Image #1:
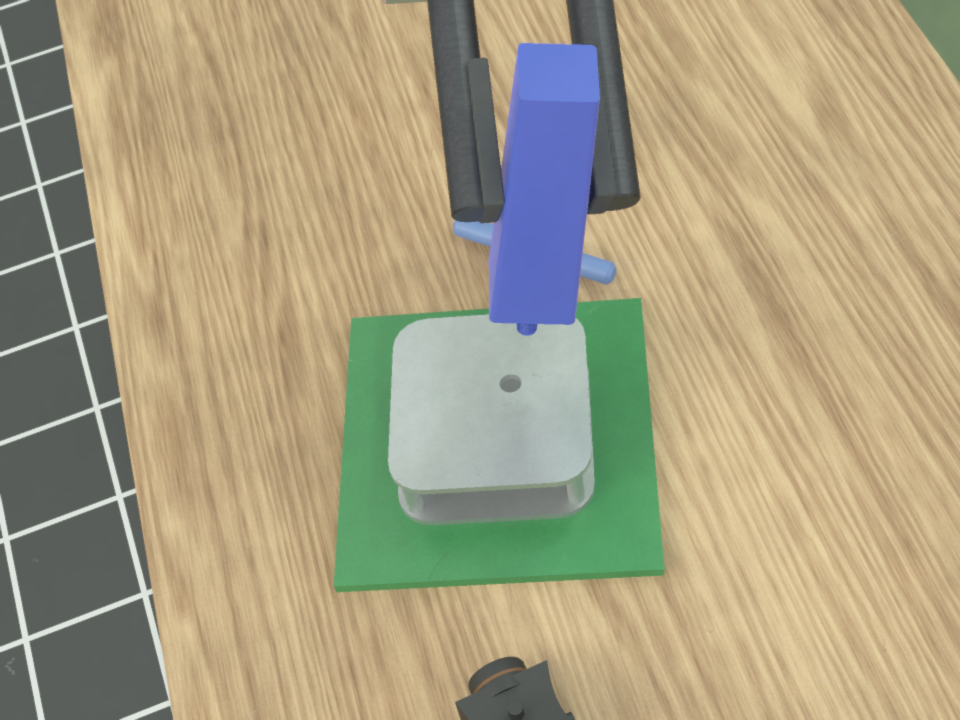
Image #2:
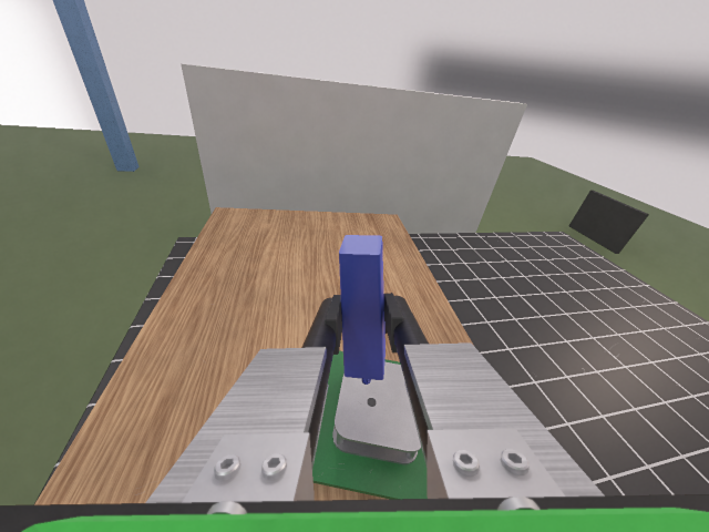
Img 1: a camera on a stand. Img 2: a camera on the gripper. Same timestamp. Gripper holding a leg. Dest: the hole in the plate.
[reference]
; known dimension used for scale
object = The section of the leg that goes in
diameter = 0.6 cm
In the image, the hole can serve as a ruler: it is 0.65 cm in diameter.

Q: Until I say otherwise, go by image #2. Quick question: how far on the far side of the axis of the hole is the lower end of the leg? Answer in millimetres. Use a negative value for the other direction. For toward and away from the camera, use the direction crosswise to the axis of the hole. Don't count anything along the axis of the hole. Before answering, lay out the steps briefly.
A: Image #2: bottom at (366, 380), hole at (371, 402)
Image #1: bottom at (526, 327), hole at (510, 383)
Let g be the gap along the axis, d the offset away from image #2's camera, and s the offset to the right in image #2
s ≈ -6.8 mm
In image #2 it looks 10.8 mm out along the axis: 0.5 g + 0.86 d + 0.03 s = 10.8
In image #1 it looks 14.7 mm out along the axis: 0.57 g - 0.79 d + 0.2 s = 14.7
Solving: g = 25.4 mm, d = -2.0 mm
So: -2.0
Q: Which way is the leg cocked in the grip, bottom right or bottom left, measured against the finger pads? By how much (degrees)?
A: 0°
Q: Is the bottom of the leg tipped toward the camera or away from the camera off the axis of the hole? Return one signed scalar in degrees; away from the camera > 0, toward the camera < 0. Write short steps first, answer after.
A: Bottom at (366, 380)
50 mm back along its center line: (364, 323)
If it were straight, that would be at (378, 327)
The difference has a component of 0.6 px away from the camera
At about 1.36 px/mm, that's 0.6 / 1.36 = 0.4 mm
Its top leans asin(0.4 / 50) = 0° that way
So: 0
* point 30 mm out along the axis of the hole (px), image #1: (500, 322)
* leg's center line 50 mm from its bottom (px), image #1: (540, 213)
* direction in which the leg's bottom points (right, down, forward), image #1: [-0.04, 0.56, 0.83]
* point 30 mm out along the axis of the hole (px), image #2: (378, 376)
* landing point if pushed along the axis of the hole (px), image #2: (361, 401)
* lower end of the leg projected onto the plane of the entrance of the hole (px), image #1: (533, 378)
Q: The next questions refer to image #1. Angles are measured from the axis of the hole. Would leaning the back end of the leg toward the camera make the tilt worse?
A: Yes
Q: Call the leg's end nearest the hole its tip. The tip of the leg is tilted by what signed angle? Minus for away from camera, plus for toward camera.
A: -3°
